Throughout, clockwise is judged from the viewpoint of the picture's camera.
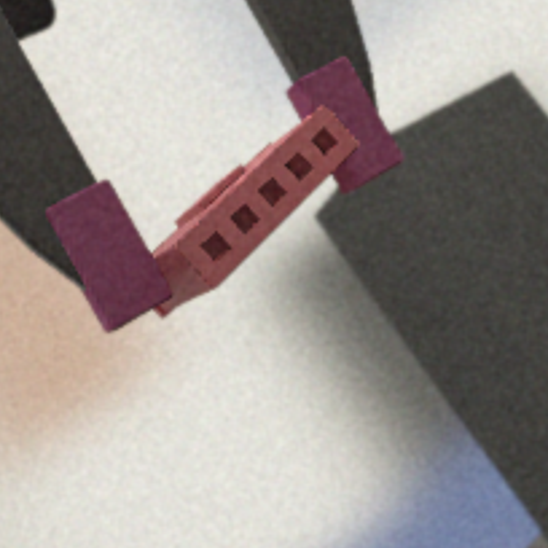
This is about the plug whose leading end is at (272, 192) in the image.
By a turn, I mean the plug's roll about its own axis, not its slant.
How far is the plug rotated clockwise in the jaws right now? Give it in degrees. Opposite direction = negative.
-13.4
